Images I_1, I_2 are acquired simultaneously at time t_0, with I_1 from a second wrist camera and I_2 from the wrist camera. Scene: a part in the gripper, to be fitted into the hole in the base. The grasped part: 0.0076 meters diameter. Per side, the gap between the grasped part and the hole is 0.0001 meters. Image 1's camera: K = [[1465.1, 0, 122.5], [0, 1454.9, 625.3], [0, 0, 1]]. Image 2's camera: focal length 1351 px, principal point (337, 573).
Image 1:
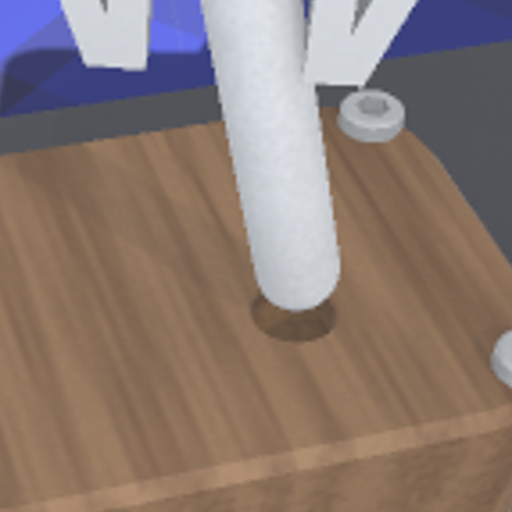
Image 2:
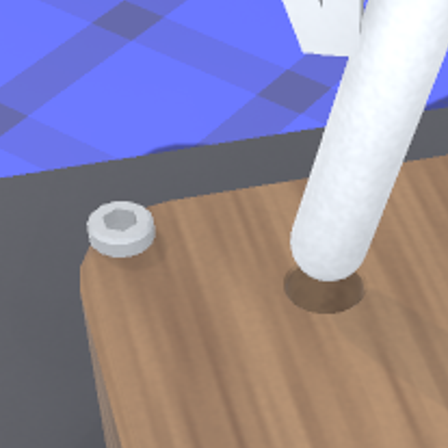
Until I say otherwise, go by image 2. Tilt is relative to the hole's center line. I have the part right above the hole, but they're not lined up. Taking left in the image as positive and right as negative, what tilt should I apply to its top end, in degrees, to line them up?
15°
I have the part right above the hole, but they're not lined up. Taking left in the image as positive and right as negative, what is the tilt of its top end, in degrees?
-15°
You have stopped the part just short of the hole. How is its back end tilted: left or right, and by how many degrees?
Right, 15°
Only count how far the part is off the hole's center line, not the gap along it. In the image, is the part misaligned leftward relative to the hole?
Yes
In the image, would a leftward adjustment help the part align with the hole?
No
